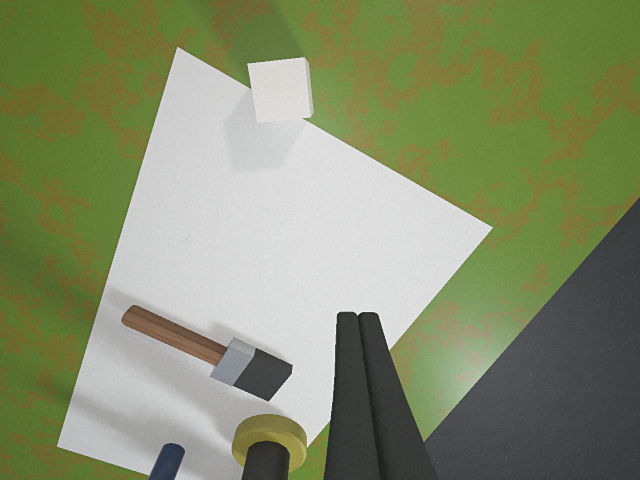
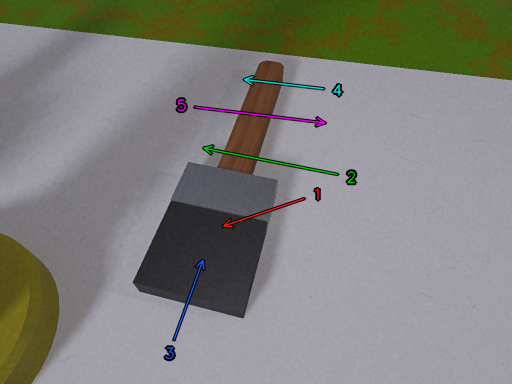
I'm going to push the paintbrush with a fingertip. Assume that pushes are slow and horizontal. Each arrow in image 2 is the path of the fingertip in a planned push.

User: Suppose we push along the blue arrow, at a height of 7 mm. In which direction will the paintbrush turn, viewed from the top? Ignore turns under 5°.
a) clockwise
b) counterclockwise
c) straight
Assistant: c

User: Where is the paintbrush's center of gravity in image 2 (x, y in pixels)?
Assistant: (231, 181)
